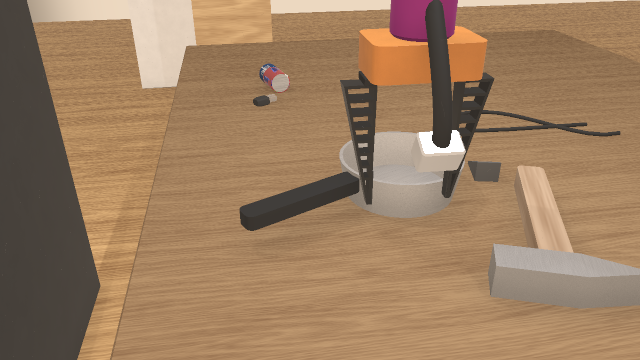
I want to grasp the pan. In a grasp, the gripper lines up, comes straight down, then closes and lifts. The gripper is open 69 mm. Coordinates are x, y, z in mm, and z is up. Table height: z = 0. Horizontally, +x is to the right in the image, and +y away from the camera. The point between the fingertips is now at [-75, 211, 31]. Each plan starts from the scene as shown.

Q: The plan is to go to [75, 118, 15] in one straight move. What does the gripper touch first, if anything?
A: The hammer

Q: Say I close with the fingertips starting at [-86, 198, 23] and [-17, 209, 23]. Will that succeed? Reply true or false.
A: false
